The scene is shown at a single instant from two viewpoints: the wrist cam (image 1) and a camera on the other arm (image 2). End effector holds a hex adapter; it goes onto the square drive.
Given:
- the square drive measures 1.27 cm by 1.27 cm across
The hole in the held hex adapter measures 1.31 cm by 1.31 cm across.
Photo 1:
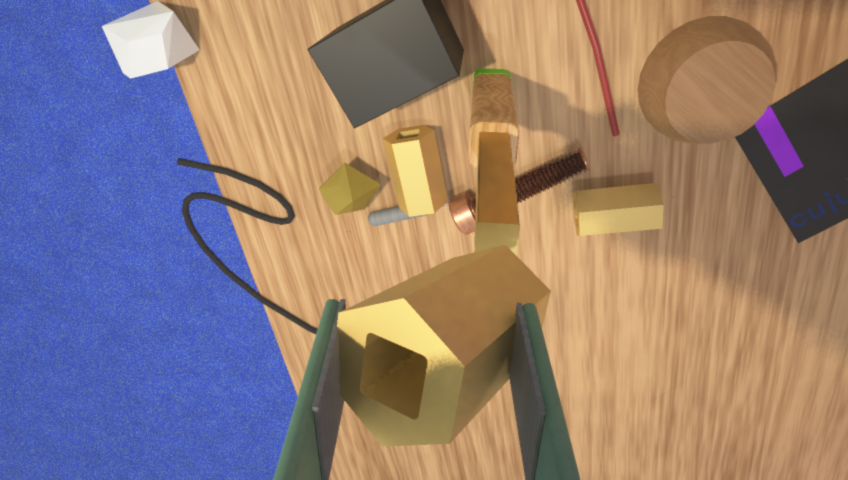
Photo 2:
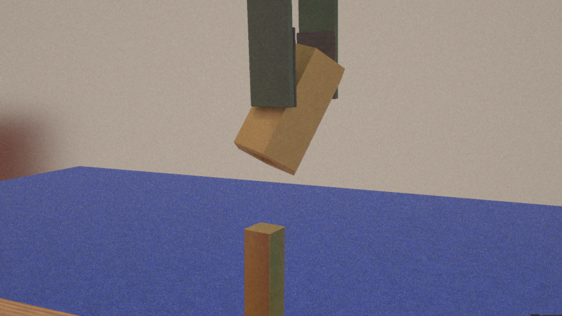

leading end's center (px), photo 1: [494, 301]
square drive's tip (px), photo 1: [496, 242]
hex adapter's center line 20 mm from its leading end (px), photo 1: [458, 327]
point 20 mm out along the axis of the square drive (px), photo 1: [497, 280]
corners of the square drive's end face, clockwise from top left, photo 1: [476, 222], [520, 224], [516, 261], [473, 259]
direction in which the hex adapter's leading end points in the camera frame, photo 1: [0.50, -0.19, 0.84]
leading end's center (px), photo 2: [264, 159]
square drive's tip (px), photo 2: [264, 227]
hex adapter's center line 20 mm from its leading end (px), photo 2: [286, 116]
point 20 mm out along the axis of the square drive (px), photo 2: [265, 180]
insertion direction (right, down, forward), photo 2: [-0.01, 0.99, 0.14]
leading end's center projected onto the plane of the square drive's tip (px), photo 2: [264, 227]
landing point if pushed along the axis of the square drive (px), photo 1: [492, 244]
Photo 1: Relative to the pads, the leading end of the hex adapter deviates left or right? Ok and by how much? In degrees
29 degrees right
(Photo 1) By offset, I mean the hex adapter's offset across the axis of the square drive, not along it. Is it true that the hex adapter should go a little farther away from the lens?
No
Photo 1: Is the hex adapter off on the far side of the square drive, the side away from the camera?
Yes
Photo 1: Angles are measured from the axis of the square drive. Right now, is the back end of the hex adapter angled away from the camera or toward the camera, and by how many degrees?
Toward the camera, 18 degrees
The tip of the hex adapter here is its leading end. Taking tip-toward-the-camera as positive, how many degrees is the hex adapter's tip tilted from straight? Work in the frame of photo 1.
-18 degrees
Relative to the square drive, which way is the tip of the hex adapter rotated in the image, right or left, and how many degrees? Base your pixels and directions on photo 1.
Right, 23 degrees
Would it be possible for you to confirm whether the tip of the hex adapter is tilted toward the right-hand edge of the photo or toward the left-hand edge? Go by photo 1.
It is tilted toward the right-hand edge.
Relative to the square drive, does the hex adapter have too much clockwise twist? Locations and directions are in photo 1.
Yes.
